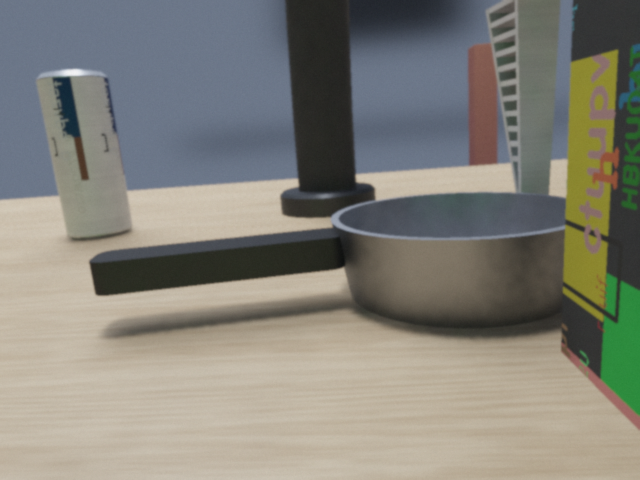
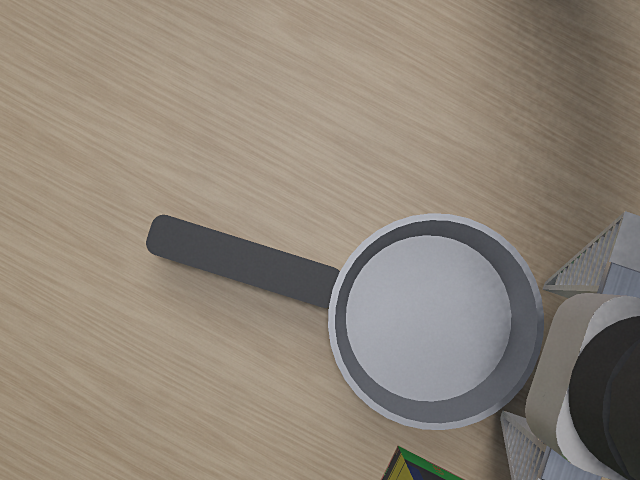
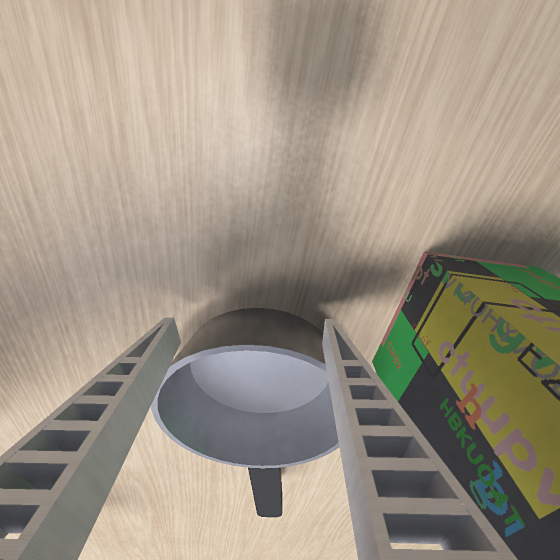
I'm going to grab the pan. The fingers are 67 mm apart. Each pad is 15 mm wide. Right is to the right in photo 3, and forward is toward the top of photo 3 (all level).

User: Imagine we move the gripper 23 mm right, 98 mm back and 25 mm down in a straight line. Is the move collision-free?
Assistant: No.
